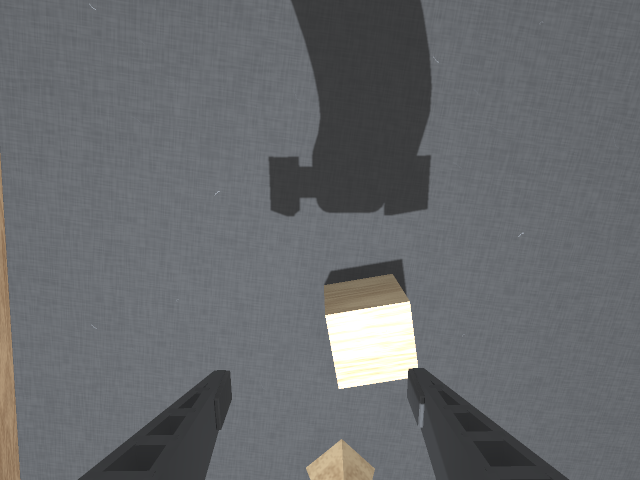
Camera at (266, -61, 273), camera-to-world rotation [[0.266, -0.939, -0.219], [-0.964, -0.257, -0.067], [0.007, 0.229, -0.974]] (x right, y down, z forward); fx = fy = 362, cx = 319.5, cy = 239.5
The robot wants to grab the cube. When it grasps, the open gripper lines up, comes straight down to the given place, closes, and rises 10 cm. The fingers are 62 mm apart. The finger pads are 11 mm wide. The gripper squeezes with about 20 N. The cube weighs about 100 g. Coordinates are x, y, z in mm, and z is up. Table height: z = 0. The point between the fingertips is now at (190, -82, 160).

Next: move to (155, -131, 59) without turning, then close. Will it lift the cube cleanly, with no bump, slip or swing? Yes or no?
No
